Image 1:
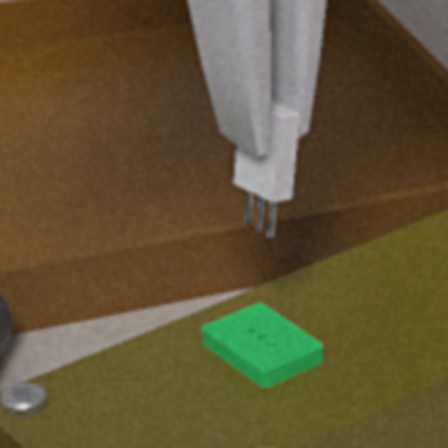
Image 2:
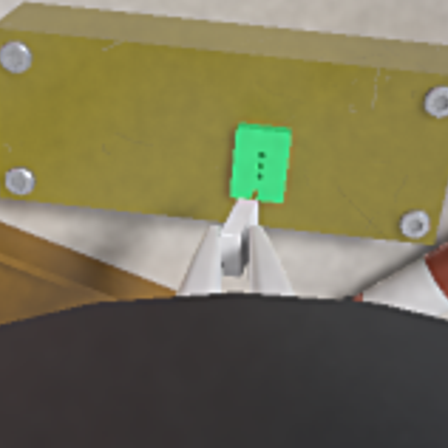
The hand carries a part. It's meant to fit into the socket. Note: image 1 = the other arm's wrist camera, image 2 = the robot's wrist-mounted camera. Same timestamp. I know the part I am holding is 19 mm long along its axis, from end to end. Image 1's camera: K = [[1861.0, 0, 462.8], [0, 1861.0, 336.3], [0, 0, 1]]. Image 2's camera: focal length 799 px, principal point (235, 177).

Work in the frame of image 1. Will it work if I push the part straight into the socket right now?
No. Tilt the part's rear end 7.4 degrees left and 7.2 degrees closer to the camera, pivoting on its leading end. Roll it 5.0 degrees clockwise, as seen from its rear end. Move the part 0.5 mm farther from the camera. Then guide it straight in.
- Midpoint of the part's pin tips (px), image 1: (259, 230)
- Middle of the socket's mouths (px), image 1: (262, 336)
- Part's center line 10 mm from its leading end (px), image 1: (264, 166)
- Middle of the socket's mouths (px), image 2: (260, 166)
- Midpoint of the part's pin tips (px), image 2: (255, 204)
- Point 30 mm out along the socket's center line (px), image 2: (252, 236)
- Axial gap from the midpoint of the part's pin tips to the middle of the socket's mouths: 18.7 mm
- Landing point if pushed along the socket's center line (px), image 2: (260, 163)
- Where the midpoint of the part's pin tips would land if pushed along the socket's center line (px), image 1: (264, 338)
